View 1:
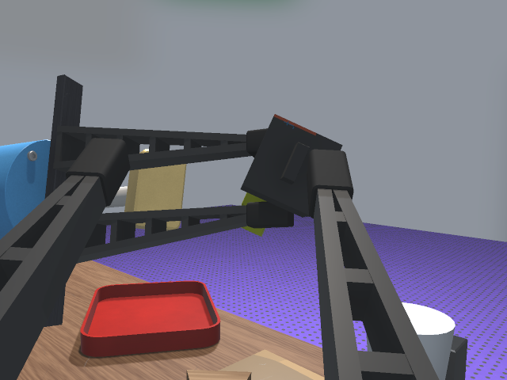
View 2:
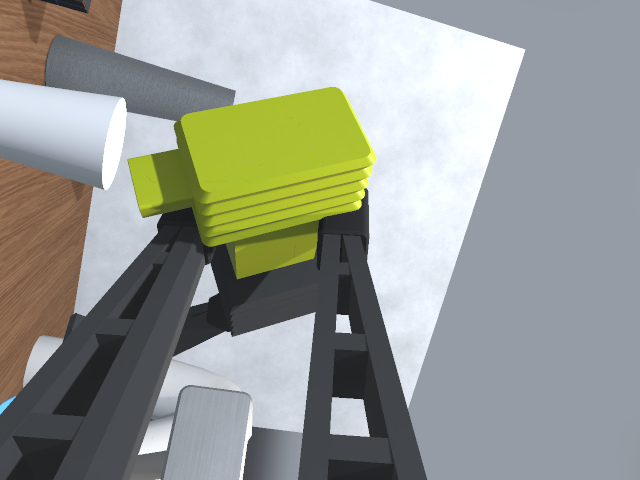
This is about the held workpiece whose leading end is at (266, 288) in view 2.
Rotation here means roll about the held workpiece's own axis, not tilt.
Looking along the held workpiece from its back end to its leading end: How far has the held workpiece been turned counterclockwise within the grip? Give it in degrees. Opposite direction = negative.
24
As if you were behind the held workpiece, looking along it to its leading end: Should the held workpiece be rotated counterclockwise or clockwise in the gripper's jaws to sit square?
clockwise
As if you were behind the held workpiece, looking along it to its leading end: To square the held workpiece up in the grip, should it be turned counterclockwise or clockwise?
clockwise
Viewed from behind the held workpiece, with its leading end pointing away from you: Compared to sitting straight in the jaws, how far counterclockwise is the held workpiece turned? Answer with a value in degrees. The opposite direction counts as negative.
24
